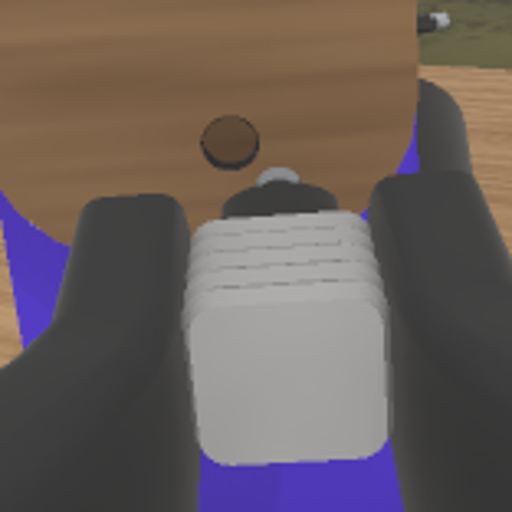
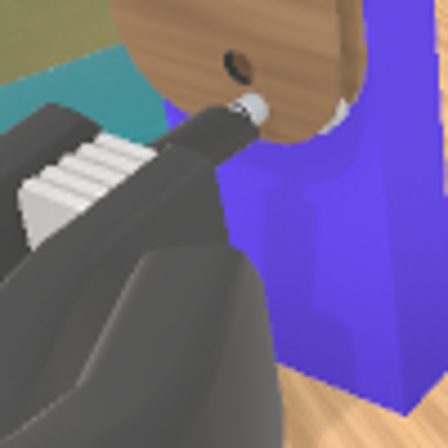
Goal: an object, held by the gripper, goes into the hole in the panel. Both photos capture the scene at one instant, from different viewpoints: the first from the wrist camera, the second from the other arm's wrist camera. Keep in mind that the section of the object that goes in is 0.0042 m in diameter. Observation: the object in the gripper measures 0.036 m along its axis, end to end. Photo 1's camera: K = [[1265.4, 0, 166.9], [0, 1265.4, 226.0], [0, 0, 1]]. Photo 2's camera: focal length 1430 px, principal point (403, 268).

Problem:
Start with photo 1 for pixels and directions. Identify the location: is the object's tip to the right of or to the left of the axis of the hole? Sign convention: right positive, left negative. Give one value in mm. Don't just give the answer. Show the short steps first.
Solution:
Tip at (278, 188), hole at (230, 143)
Gap along the axis ≈ 2.0 mm
Pushed straight in, it lands at (277, 180)
Its miss has a component of 46.1 px right
Scale that way ≈ 11.31 px/mm
Offset = 46.1 / 11.31 = 4.1 mm
Answer: 4.1
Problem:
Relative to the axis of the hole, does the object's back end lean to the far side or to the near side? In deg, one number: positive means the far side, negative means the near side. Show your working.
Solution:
If it were straight, the object would be seen about 22° from end-on
It's seen about 20° from end-on
Its back end leans 22 - 20 = 2° to the near side, so its tip points to the far side
Answer: -2
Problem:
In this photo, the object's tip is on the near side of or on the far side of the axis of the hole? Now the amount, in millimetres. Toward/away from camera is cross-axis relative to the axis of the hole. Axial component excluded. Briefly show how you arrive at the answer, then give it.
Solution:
Photo 1: tip at (278, 188), hole at (230, 143)
Photo 2: tip at (256, 106), hole at (238, 67)
Let g be the gap along the axis, d the offset away from photo 1's camera, and s the offset to the right in photo 1
s ≈ 4.1 mm
In photo 1 it looks 3.9 mm out along the axis: 0.34 g + 0.94 d - 0.05 s = 3.9
In photo 2 it looks 1.1 mm out along the axis: 0.78 g + 0.42 d - 0.47 s = 1.1
Solving: g = 1.9 mm, d = 3.7 mm
Answer: 3.7 mm to the far side
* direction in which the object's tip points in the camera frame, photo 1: [0.06, -0.36, 0.93]
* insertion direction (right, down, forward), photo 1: [0.05, -0.40, 0.91]
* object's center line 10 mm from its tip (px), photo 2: (206, 139)
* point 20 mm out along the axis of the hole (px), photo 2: (137, 140)
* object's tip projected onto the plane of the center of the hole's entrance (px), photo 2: (265, 99)
